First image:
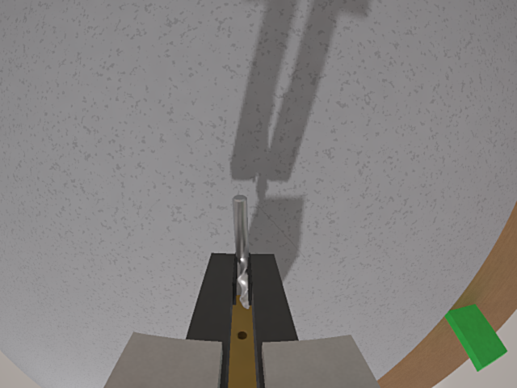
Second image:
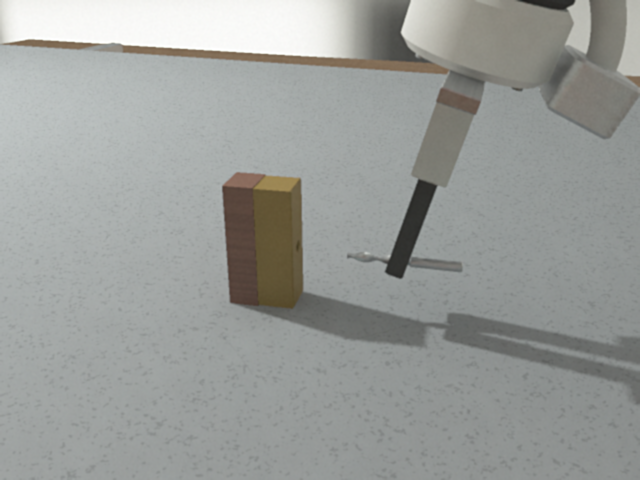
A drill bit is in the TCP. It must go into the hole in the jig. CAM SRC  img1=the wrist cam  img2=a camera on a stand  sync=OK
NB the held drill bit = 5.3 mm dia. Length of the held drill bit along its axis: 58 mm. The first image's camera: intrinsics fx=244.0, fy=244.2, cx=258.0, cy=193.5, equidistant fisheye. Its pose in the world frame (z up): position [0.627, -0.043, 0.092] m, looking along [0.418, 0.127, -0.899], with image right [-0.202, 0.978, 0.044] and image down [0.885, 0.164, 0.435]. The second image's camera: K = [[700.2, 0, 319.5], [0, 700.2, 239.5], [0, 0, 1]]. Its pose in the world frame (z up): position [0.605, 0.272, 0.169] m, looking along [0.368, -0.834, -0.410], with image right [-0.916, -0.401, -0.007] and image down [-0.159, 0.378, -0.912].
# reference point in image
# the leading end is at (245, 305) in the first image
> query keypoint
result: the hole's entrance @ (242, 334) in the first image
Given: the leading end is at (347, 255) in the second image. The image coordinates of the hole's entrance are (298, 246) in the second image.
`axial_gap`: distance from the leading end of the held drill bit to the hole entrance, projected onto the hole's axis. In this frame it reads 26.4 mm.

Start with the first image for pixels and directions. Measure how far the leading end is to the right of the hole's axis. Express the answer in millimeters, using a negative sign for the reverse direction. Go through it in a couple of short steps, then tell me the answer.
Leading end at (245, 305), hole at (242, 334)
Gap along the axis ≈ 26.4 mm
Pushed straight in, it lands at (246, 332)
Its miss has a component of 3.9 px right
Scale that way ≈ 1.8 px/mm
Offset = 3.9 / 1.8 = 2.2 mm
Answer: 2.2
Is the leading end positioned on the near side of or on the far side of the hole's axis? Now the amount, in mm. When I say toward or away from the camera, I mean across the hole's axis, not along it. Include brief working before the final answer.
The first image: leading end at (245, 305), hole at (242, 334)
The second image: leading end at (347, 255), hole at (298, 246)
Let g be the gap along the axis, d the offset away from the first image's camera, and s the offset to the right in the first image
s ≈ 2.2 mm
In the first image it looks 14.7 mm out along the axis: 0.52 g + 0.86 d - 0.01 s = 14.7
In the second image it looks 25.2 mm out along the axis: 0.97 g + 0.11 d - 0.22 s = 25.2
Solving: g = 26.3 mm, d = 1.2 mm
Answer: far side, 1.2 mm
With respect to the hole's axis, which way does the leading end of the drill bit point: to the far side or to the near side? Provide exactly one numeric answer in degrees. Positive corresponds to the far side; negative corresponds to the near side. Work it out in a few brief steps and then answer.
If it were straight, the drill bit would be seen about 38° from end-on
It's seen about 40° from end-on
Its rear end leans 40 - 38 = 2° to the far side, so its leading end points to the near side
Answer: -2
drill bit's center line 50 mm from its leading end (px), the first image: (240, 216)
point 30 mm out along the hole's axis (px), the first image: (240, 302)
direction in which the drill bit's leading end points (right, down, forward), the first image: [0.01, 0.91, 0.41]
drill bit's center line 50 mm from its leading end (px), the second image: (446, 265)
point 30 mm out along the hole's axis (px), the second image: (355, 251)
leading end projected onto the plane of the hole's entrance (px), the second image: (297, 250)
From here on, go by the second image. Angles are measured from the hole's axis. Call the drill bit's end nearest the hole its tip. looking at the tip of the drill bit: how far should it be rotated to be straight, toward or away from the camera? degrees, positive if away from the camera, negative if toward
+2°
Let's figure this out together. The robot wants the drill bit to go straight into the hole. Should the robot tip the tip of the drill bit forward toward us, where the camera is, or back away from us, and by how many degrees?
Back away from us, 2 degrees.
